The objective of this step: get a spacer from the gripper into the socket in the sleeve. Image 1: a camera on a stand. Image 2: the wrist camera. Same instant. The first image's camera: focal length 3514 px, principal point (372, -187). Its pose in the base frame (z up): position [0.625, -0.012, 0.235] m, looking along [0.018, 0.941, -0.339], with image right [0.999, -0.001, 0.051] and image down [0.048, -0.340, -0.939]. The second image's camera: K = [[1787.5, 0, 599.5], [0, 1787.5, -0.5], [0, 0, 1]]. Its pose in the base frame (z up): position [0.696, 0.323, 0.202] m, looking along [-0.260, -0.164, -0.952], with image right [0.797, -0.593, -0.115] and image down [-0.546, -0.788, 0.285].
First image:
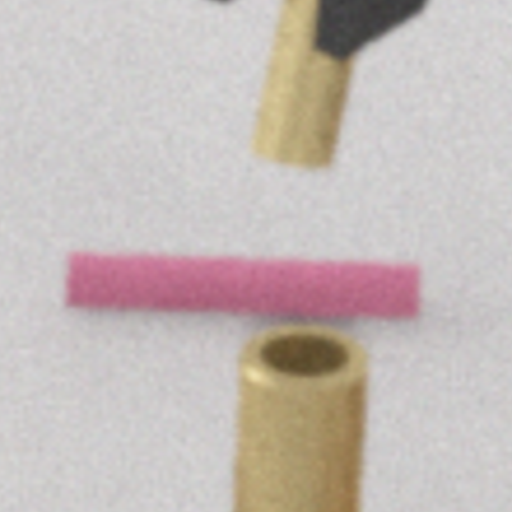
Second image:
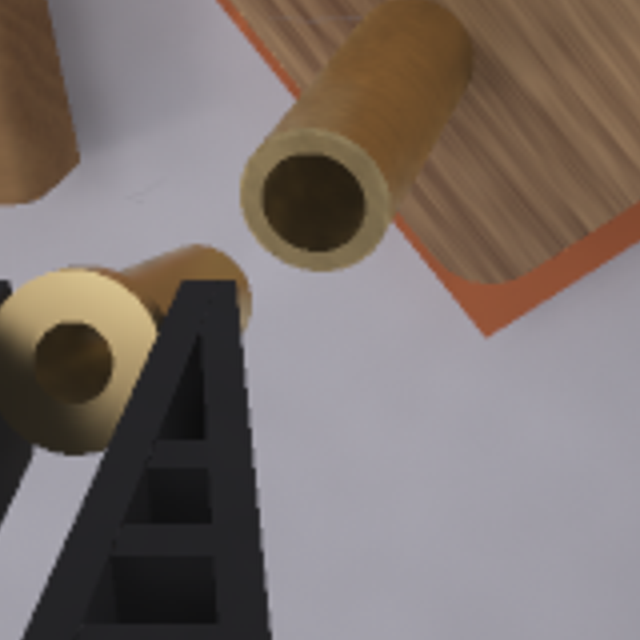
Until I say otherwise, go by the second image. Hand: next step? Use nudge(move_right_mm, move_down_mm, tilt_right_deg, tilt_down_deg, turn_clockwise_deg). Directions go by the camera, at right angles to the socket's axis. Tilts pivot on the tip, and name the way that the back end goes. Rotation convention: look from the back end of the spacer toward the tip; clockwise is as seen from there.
nudge(3.3, 0.5, 0, 17, 0)
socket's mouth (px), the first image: (304, 354)
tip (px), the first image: (290, 158)
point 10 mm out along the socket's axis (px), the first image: (309, 265)
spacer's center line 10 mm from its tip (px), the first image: (312, 60)
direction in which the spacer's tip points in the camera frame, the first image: [-0.21, 0.97, 0.10]
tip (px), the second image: (196, 302)
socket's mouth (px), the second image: (313, 202)
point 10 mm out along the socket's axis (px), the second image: (279, 252)
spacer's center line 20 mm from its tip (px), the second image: (89, 355)
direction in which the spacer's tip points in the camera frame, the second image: [0.12, 0.00, 0.99]
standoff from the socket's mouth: 20.4 mm
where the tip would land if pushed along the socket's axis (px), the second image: (275, 195)
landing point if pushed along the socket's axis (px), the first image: (282, 342)
